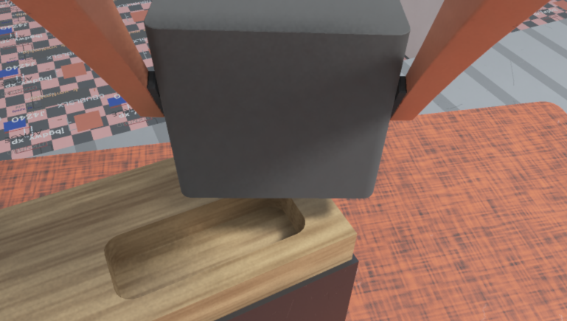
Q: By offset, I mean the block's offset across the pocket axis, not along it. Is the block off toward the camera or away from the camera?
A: away from the camera
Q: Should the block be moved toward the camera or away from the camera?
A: toward the camera
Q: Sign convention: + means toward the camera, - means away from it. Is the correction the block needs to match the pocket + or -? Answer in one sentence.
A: The correction is +.
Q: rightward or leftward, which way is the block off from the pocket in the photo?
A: rightward
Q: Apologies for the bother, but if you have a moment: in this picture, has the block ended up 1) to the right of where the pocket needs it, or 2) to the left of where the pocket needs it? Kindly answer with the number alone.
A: 1
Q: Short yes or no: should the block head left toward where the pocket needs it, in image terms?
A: Yes
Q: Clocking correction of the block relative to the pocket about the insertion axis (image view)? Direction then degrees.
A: CCW 26 deg
